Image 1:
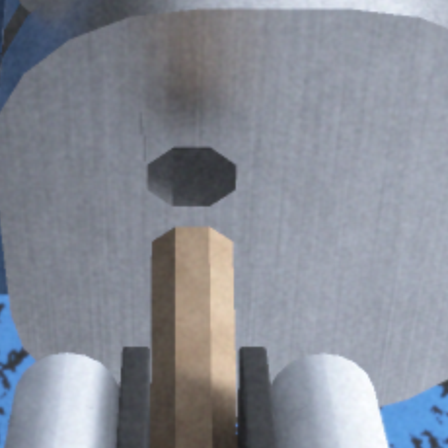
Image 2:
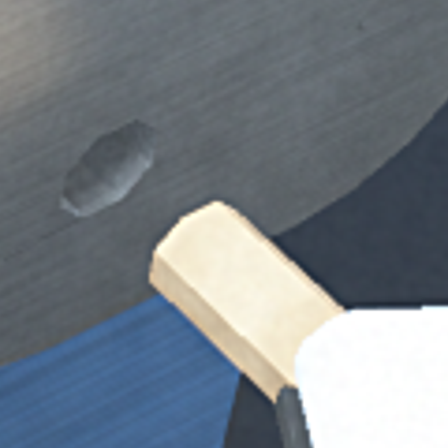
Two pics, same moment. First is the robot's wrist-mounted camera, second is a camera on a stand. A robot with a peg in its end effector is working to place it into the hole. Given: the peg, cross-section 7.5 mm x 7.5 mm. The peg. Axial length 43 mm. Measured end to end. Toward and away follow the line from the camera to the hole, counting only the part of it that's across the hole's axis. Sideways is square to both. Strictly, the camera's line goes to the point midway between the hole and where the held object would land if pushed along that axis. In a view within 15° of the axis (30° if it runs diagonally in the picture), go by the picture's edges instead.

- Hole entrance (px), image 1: [191, 177]
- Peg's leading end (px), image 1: [191, 252]
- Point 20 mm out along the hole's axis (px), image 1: [192, 346]
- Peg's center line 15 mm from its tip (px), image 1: [192, 384]
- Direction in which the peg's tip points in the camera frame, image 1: [0.01, -0.83, 0.56]
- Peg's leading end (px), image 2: [192, 245]
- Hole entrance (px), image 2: [109, 169]
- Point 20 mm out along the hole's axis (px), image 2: [294, 346]
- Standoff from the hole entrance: 9.0 mm
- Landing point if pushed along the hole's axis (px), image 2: [111, 167]
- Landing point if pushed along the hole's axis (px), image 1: [191, 179]
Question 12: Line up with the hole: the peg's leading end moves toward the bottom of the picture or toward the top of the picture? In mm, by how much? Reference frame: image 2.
Down, 0.2 mm
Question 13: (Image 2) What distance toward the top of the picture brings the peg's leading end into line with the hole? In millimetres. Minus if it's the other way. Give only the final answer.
-0.2
